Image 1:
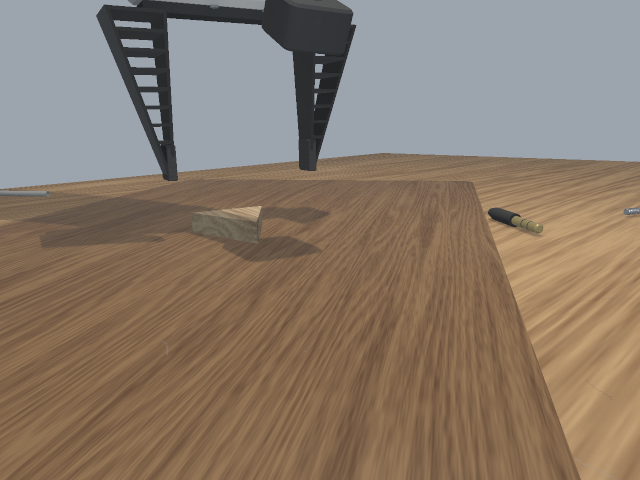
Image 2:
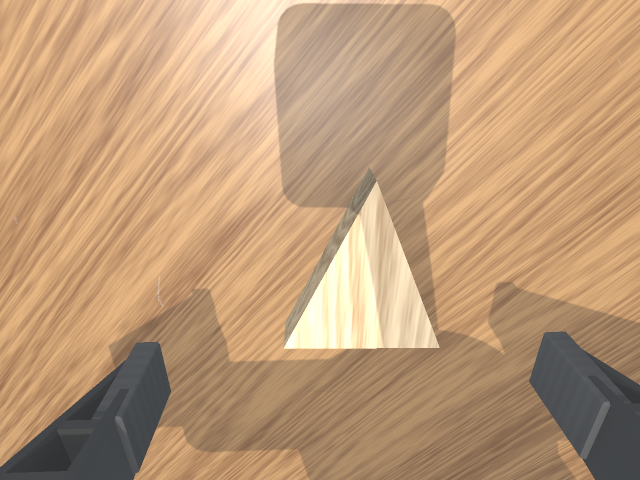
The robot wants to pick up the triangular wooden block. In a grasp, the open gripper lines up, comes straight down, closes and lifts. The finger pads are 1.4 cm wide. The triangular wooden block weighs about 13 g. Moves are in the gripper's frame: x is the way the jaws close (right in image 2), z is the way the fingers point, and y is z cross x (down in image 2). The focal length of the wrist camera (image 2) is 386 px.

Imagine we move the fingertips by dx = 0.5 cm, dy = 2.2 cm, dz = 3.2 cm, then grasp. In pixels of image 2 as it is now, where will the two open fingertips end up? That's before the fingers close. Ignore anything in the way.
(221, 348) and (486, 341)

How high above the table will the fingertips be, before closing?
0.8 cm

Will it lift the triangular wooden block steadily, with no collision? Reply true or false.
true

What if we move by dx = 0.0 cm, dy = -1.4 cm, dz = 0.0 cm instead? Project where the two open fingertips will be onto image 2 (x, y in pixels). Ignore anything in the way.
(155, 322) and (548, 312)

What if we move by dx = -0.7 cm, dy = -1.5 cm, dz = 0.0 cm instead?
(124, 320) and (520, 311)

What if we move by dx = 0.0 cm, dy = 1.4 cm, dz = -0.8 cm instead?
(166, 431) and (538, 420)

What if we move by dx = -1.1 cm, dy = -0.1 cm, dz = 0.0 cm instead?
(119, 364) and (493, 354)
